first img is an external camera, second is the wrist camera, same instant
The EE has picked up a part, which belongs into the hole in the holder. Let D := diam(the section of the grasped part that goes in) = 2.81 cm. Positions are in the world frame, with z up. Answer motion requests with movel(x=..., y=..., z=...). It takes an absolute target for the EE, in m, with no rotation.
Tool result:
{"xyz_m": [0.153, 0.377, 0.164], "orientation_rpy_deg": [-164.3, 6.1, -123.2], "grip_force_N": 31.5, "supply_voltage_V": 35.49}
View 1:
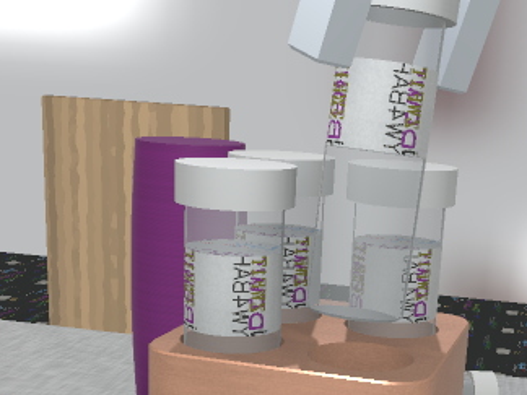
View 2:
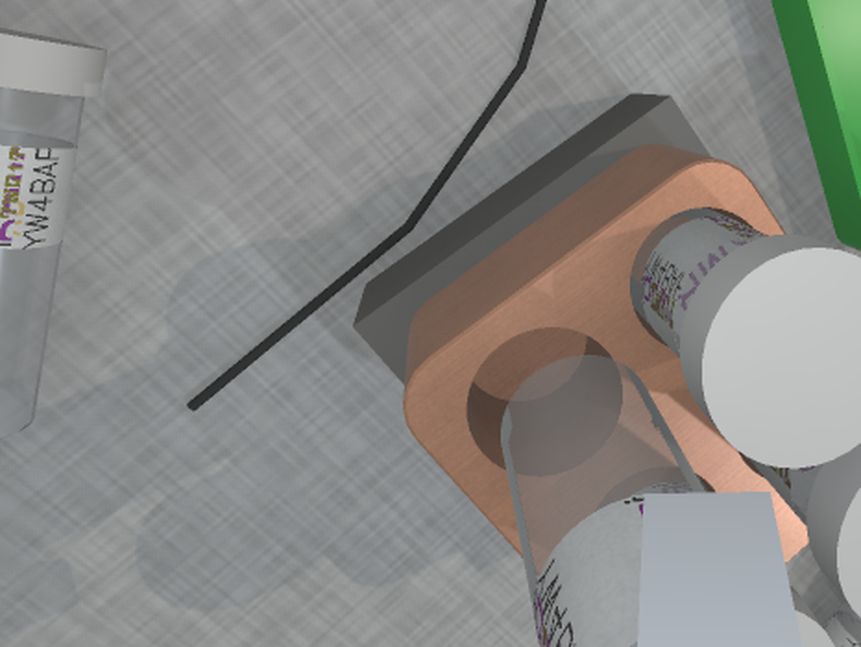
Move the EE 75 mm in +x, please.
movel(x=0.228, y=0.377, z=0.164)
